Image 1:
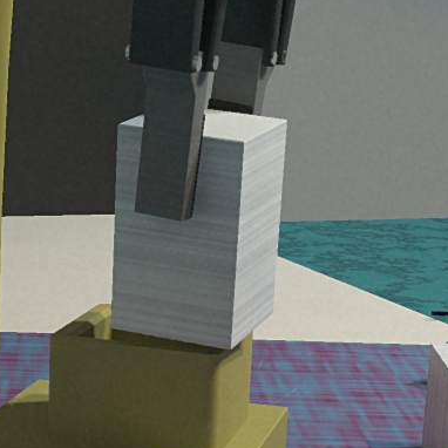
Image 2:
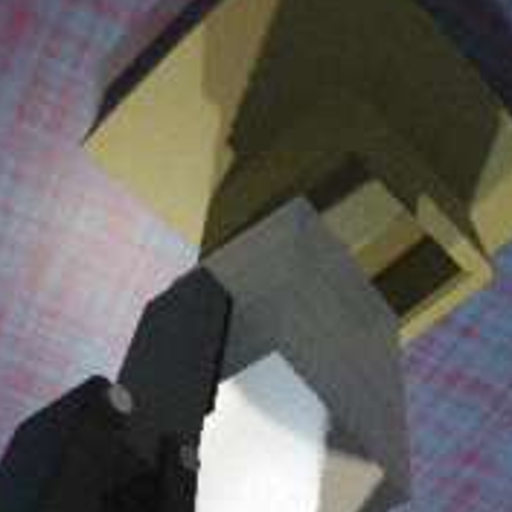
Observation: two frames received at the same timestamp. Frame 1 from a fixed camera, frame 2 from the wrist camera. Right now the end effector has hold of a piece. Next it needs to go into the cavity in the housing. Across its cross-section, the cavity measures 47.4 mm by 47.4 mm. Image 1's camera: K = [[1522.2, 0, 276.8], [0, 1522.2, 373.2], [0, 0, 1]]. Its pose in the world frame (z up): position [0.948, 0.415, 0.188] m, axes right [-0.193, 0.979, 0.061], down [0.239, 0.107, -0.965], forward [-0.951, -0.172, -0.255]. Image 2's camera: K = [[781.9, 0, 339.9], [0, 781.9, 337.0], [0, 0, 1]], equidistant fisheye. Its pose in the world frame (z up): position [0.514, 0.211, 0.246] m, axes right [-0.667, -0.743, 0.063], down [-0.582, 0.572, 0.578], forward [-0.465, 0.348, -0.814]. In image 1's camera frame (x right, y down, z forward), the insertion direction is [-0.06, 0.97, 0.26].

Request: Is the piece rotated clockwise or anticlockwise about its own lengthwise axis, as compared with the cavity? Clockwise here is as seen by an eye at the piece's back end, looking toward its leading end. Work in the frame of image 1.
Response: Clockwise
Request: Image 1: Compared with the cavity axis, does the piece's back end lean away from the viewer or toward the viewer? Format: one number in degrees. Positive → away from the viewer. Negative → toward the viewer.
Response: -6
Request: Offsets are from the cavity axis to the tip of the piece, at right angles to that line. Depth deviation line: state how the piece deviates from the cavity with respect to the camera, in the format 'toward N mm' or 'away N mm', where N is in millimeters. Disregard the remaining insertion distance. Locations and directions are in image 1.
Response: toward 11.8 mm
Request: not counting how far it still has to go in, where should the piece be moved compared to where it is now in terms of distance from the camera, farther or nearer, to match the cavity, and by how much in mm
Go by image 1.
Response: farther, 11.8 mm
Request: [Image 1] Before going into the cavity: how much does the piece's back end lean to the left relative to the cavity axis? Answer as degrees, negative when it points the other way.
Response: 0
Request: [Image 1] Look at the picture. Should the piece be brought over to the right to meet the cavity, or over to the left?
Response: left
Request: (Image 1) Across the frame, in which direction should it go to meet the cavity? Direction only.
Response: left
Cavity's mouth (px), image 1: (155, 327)
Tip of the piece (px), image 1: (193, 321)
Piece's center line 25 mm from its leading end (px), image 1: (197, 254)
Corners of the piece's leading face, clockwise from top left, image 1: (110, 328), (160, 295), (272, 314), (230, 350)
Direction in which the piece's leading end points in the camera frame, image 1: [-0.07, 0.94, 0.35]
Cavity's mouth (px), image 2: (347, 270)
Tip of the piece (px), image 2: (285, 298)
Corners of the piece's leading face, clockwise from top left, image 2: (172, 280), (302, 192), (398, 316), (270, 389)
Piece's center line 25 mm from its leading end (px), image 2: (277, 348)
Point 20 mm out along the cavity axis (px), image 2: (352, 310)
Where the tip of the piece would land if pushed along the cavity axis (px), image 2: (285, 287)
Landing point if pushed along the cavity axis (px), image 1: (193, 336)
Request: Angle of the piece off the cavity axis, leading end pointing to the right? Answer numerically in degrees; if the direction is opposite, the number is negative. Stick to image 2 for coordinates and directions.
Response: 5
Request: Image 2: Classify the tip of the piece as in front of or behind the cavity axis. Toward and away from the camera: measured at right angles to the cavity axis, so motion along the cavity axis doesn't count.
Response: Behind
